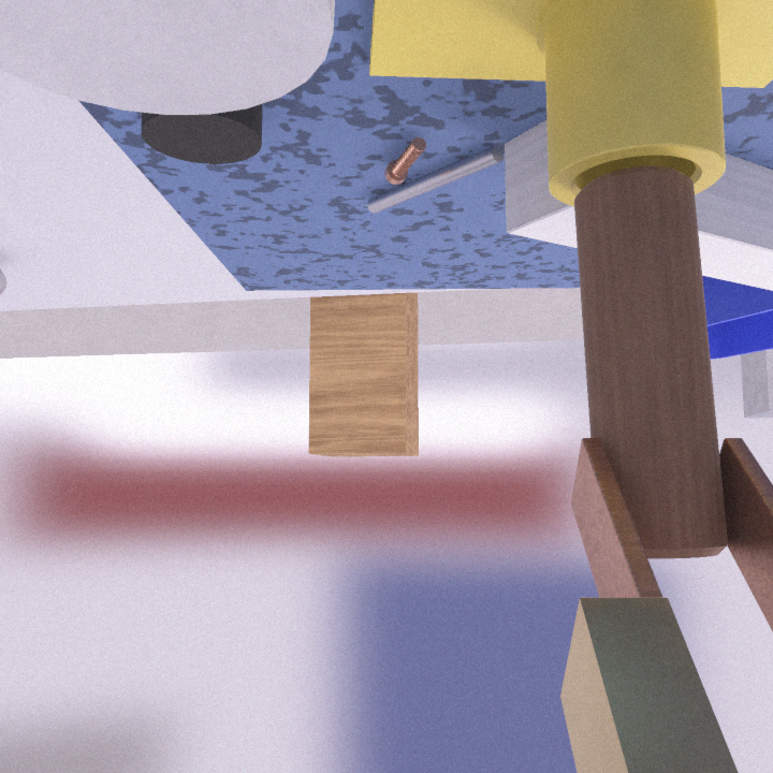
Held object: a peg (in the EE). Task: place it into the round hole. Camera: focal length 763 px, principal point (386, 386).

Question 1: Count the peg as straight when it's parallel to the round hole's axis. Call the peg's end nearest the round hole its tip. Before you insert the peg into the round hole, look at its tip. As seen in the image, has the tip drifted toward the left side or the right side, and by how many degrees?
The left side, 2 degrees

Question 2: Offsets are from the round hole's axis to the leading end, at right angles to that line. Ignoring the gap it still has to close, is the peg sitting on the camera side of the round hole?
Yes
